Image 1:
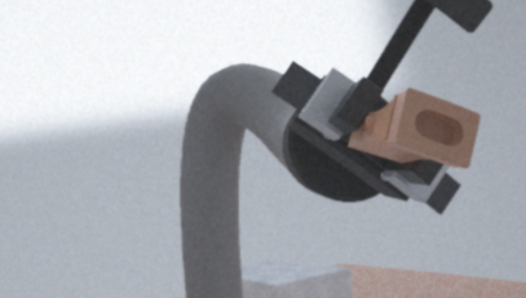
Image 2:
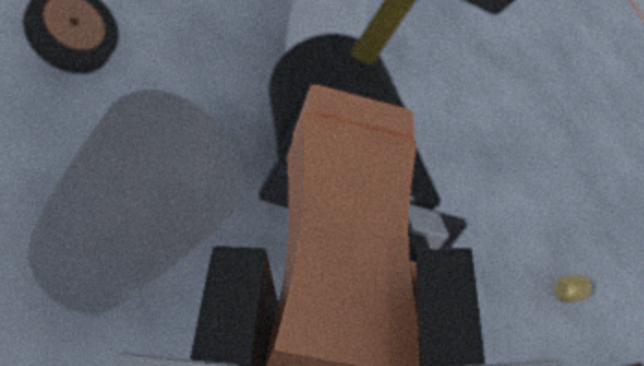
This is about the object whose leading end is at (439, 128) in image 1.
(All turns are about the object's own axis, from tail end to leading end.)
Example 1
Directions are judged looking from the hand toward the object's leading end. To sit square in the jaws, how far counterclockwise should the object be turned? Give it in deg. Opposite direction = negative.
19.9
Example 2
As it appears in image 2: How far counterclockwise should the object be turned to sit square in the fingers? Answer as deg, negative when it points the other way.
19.9
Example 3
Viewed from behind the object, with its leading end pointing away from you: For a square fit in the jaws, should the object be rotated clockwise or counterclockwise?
Counterclockwise
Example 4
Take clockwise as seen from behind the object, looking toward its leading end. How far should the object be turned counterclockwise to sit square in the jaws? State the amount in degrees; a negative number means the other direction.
19.9
